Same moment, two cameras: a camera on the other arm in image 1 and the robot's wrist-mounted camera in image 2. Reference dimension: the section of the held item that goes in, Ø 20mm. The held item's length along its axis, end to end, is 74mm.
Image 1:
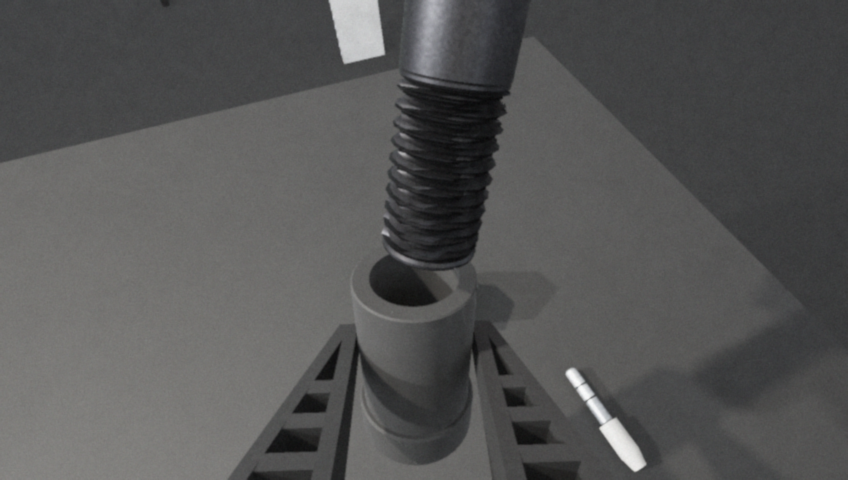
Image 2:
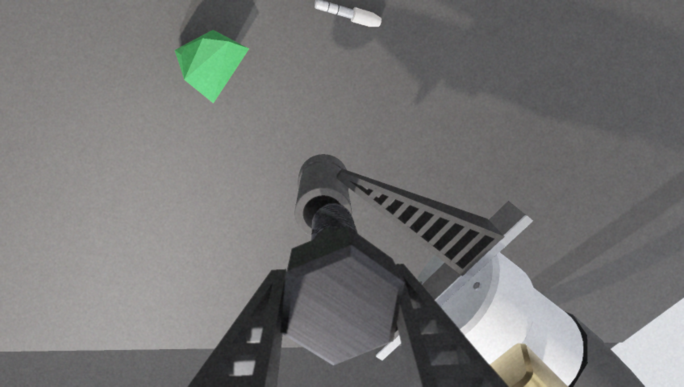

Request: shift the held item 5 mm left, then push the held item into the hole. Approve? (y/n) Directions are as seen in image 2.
No. Tilt the held item's back end 10° to the far side, pivoting on its tip. Then make that move, and slide it straight in.
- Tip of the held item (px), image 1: (428, 246)
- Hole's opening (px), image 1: (414, 275)
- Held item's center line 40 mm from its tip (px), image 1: (461, 34)
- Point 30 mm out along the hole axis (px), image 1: (411, 151)
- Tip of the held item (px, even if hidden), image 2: (332, 222)
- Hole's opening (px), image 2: (323, 213)
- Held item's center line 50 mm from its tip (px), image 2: (337, 270)
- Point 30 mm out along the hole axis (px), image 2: (323, 245)
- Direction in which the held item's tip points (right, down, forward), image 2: [-0.05, -0.23, 0.97]
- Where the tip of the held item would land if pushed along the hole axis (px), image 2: (332, 213)
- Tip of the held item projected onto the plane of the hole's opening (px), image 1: (428, 284)
